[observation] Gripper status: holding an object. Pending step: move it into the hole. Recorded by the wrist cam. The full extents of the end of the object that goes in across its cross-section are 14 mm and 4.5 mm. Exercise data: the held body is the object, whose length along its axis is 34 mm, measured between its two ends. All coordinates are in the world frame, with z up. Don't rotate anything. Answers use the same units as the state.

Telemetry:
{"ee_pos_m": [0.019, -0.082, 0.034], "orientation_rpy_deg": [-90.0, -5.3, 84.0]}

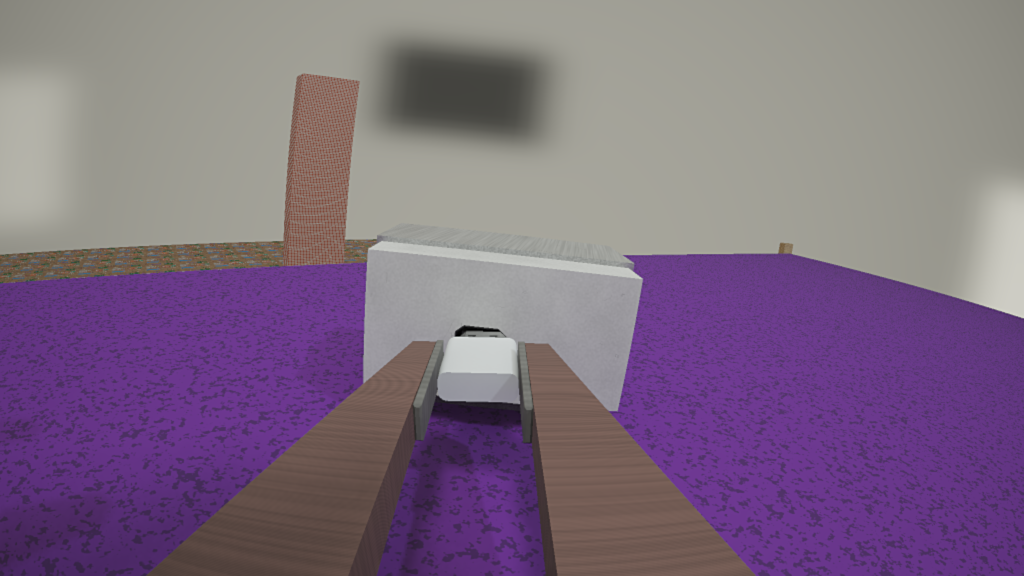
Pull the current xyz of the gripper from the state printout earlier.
[0.019, -0.082, 0.034]

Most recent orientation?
[-90.0, -5.3, 84.0]
